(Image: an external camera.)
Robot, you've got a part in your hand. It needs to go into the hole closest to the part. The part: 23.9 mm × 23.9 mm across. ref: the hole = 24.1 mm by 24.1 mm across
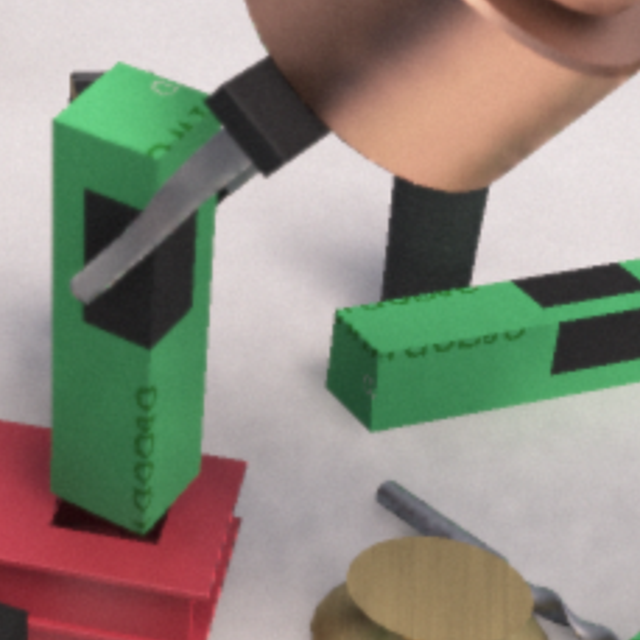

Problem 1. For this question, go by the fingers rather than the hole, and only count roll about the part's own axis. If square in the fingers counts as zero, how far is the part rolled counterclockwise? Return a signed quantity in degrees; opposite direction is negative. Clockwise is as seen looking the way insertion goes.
0
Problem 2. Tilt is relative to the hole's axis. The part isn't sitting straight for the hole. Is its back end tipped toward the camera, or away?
Toward
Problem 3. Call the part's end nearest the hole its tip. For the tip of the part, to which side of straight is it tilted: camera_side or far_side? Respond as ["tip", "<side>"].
["tip", "far_side"]
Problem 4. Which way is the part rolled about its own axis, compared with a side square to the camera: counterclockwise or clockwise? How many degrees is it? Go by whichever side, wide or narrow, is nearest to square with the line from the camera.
31 degrees clockwise
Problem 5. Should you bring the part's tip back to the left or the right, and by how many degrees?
The left, 2°
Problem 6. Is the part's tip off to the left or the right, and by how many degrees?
The right, 2°
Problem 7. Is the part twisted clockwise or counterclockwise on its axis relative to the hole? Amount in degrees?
20 degrees clockwise
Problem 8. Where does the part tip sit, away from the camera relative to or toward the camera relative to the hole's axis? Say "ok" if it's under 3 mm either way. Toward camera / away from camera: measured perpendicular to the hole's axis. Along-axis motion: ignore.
ok
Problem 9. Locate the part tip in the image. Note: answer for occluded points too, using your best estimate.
[125, 483]
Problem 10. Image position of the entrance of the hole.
[113, 504]
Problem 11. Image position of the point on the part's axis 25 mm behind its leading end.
[128, 400]
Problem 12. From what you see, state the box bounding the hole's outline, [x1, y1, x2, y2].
[48, 467, 176, 543]
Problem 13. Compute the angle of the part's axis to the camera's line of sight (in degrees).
46
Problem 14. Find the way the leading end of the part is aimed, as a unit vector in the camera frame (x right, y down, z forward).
[0.03, 0.77, 0.64]
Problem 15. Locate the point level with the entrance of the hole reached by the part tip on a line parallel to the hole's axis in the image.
[124, 503]
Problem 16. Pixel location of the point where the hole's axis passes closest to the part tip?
[115, 484]
